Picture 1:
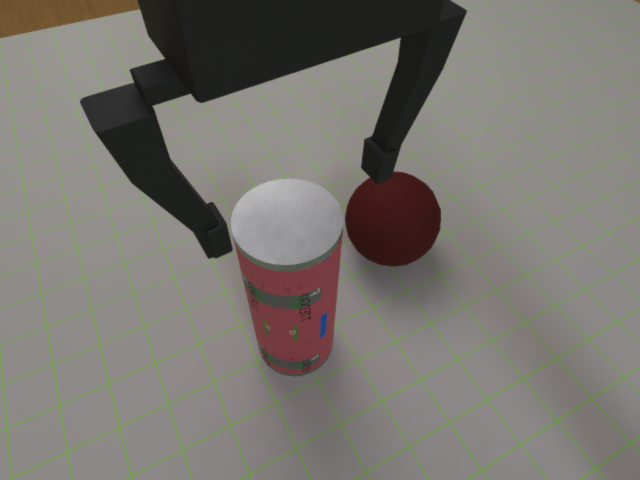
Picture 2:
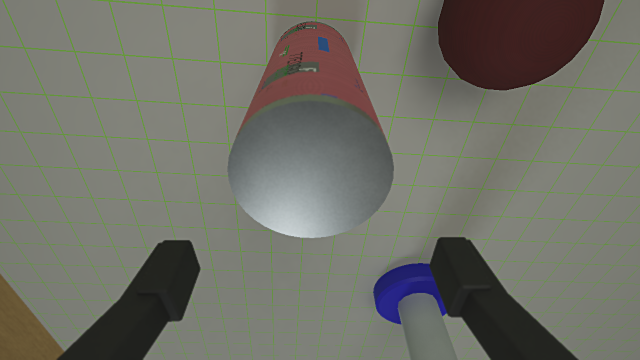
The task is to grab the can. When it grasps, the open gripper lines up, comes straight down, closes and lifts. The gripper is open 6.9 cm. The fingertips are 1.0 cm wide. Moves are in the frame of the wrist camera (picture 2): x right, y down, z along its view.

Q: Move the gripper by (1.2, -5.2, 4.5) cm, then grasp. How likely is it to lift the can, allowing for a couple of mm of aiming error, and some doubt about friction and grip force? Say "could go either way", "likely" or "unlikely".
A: unlikely

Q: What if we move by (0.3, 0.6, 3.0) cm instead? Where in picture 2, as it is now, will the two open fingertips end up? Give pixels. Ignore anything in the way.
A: (234, 250) and (411, 248)

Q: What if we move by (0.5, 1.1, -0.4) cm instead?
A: (210, 296) and (457, 293)

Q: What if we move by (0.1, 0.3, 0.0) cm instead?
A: (200, 265) and (436, 262)

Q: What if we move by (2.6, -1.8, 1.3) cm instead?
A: (291, 192) and (496, 190)
